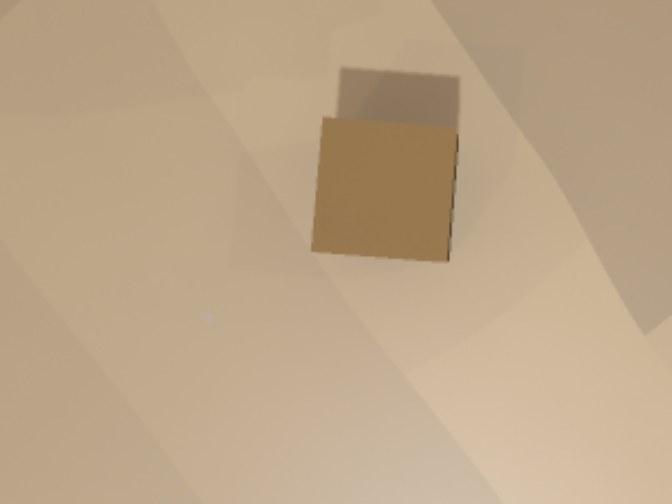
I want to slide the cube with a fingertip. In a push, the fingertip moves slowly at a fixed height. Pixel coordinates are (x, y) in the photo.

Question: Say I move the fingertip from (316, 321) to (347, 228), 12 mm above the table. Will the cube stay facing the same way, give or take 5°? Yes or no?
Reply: No
